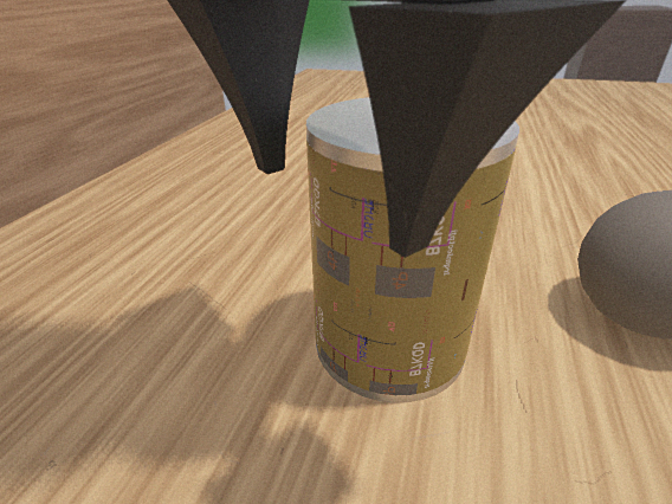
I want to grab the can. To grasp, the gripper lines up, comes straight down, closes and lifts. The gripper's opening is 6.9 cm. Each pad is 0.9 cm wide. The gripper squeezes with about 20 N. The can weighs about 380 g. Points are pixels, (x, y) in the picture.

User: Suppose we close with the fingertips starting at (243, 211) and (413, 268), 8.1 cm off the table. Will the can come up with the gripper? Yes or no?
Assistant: No
